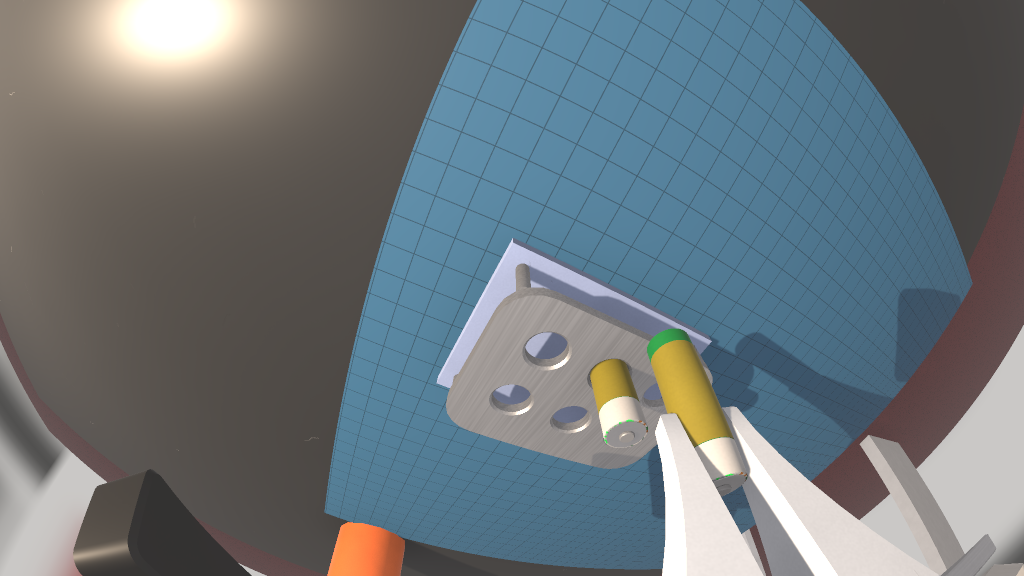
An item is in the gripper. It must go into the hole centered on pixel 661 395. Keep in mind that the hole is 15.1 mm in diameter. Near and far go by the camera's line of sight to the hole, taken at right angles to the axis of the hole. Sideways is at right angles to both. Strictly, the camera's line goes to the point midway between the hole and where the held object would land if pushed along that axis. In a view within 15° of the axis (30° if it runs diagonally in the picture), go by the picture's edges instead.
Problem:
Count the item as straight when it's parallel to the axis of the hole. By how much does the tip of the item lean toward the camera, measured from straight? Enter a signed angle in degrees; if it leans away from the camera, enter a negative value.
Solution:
5°
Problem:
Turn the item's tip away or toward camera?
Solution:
away
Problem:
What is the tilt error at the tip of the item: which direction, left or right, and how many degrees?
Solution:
Right, 3°
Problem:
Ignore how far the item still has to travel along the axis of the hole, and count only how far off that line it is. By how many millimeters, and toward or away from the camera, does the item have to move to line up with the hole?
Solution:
35 mm away from the camera.
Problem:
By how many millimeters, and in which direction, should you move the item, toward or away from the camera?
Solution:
35 mm away from the camera
